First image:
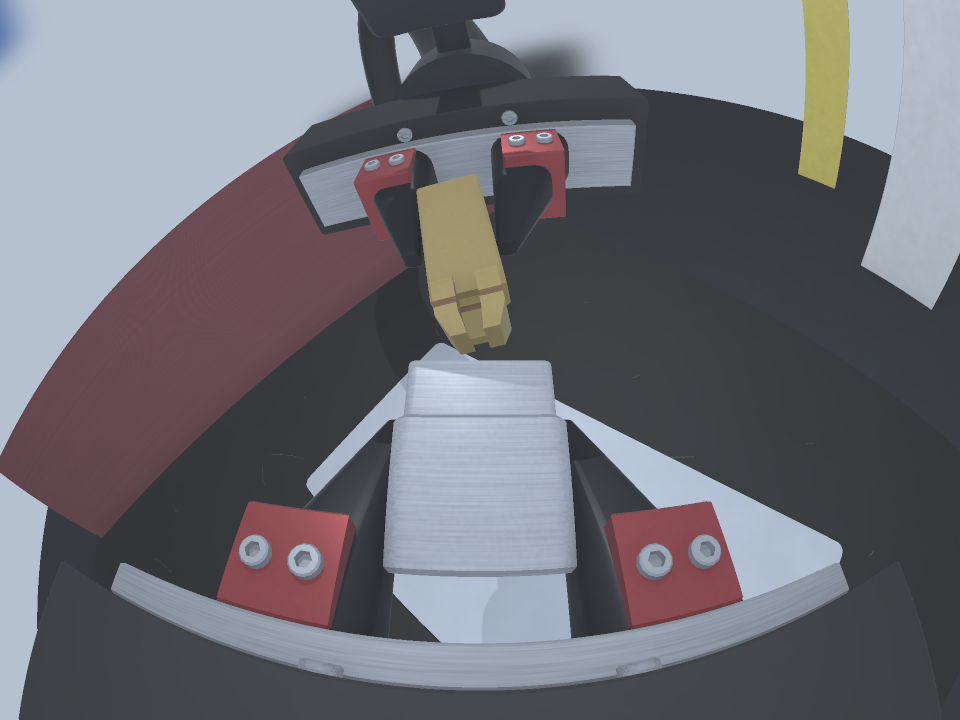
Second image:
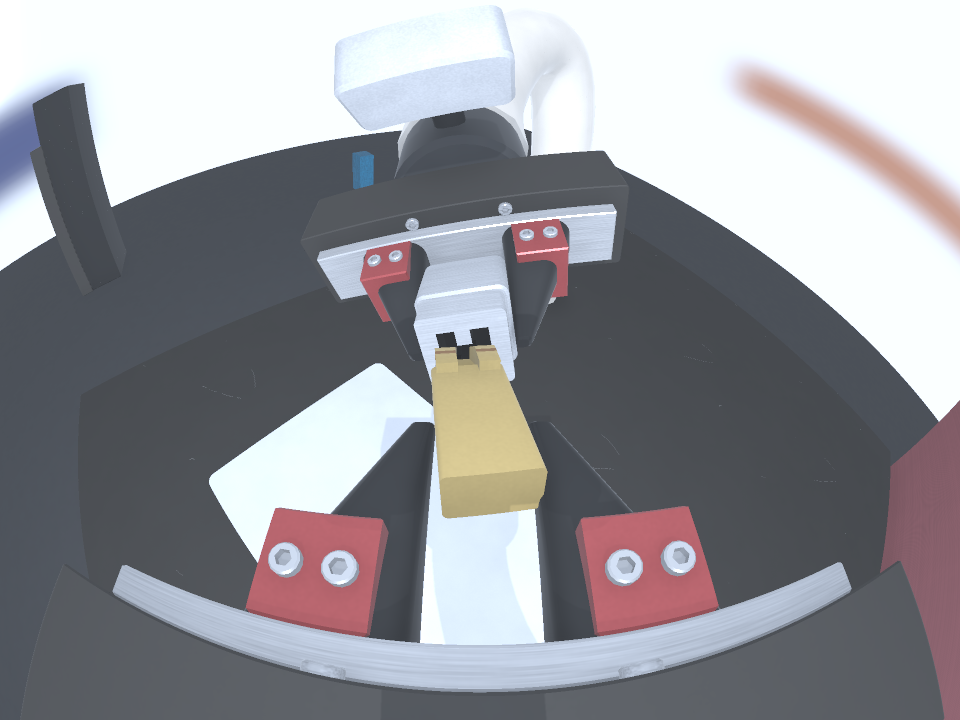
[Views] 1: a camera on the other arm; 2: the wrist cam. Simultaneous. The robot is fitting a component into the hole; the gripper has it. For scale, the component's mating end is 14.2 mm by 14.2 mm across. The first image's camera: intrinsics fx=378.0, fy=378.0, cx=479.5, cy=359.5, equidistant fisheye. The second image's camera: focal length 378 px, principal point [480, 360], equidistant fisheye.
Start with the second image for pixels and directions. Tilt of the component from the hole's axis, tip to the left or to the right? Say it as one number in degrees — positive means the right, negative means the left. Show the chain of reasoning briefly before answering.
Tip at [463, 365]
30 mm back along its center line: [480, 437]
If it were straight, that would be at [457, 458]
The difference has a component of 21.3 px to the right
At about 5.22 px/mm, that's 21.3 / 5.22 = 4.1 mm
Its back end leans asin(4.1 / 30) = 8° that way, so its tip points to the left
=> -8
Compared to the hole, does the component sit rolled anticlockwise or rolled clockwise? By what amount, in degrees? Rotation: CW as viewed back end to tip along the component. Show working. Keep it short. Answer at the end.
Across its tip, its midline runs from [443, 366] to [482, 363]
Matched to the hole, that would run from [444, 369] to [482, 360]
So it's rolled about 11° clockwise
=> 11 degrees clockwise
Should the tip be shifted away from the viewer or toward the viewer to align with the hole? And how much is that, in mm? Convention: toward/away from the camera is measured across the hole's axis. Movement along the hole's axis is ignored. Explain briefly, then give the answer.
The second image: tip at [463, 365], hole at [466, 352]
The first image: tip at [479, 340], hole at [480, 393]
Let g be the gap along the axis, d the offset away from the second image's camera, and s the offset to the right in the second image
s ≈ -0.7 mm
In the second image it looks 3.3 mm out along the axis: 0.59 g + 0.81 d = 3.3
In the first image it looks 10.8 mm out along the axis: 0.9 g - 0.43 d - 0.1 s = 10.8
Solving: g = 10.3 mm, d = -3.4 mm
=> 3.4 mm away
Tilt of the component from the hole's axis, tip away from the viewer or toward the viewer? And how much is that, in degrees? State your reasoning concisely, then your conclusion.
Tip at [463, 365]
30 mm back along its center line: [480, 437]
If it were straight, that would be at [457, 458]
The difference has a component of 18.9 px toward the viewer
At about 3.29 px/mm, that's 18.9 / 3.29 = 5.7 mm
Its back end leans asin(5.7 / 30) = 11° that way, so its tip points away from the viewer
=> 11 degrees away
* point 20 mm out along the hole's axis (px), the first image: [480, 314]
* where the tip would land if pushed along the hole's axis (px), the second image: [464, 342]
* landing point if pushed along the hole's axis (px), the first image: [479, 385]
